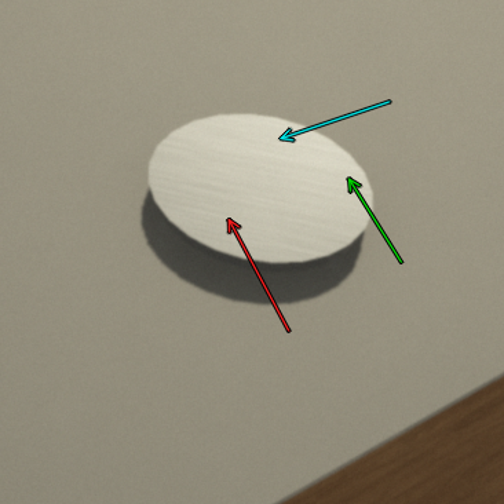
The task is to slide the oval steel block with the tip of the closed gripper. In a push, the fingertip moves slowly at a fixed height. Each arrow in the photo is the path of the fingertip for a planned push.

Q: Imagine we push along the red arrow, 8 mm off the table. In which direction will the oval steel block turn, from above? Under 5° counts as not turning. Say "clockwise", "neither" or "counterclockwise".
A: clockwise
